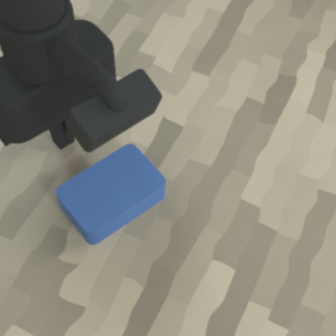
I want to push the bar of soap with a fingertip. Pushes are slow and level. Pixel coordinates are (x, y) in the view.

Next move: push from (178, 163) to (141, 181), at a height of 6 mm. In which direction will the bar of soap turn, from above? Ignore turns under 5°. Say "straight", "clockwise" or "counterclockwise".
straight
